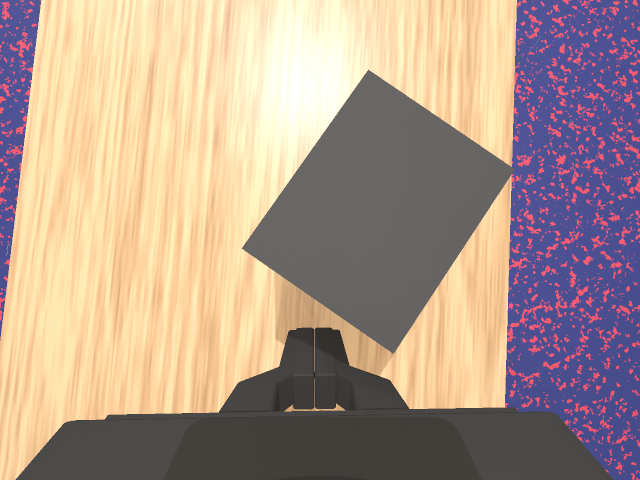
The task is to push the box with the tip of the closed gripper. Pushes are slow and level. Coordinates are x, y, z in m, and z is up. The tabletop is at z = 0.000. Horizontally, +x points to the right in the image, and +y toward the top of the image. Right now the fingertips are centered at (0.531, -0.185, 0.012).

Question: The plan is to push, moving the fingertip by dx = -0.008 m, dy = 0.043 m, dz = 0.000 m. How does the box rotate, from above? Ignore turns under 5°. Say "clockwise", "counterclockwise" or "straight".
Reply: clockwise
